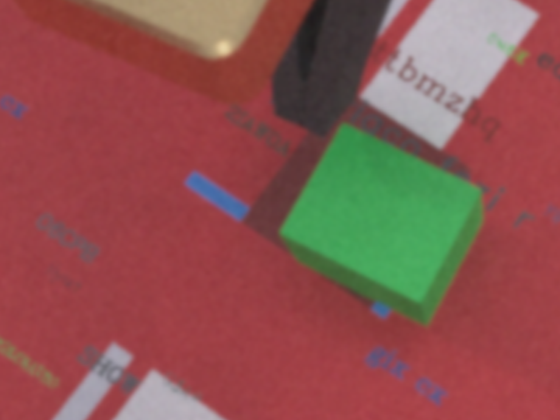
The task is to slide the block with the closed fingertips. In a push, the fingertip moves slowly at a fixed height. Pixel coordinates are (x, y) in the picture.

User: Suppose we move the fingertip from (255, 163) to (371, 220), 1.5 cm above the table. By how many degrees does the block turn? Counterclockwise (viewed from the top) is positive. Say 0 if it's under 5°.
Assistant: 0
